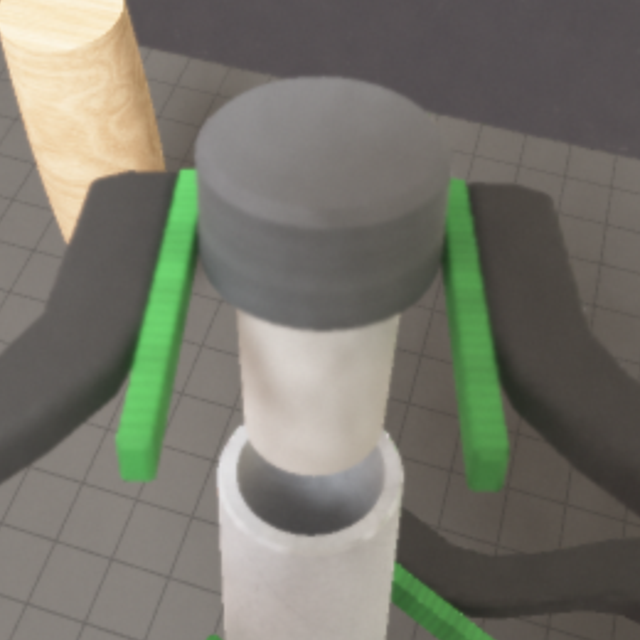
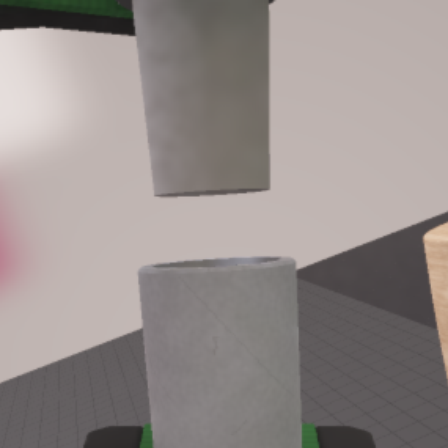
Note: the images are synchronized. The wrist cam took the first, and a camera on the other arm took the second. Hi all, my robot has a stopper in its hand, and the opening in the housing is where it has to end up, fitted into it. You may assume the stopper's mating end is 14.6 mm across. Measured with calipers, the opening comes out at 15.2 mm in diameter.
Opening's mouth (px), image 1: (311, 469)
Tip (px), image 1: (314, 417)
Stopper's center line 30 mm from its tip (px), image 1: (323, 167)
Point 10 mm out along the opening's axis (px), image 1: (313, 402)
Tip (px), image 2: (212, 193)
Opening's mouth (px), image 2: (216, 262)
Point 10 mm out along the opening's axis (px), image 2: (211, 174)
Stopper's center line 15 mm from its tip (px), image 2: (203, 52)
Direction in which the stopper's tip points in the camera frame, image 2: [0.06, 0.97, 0.24]
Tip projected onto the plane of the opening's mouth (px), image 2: (216, 262)
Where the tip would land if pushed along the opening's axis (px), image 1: (312, 469)
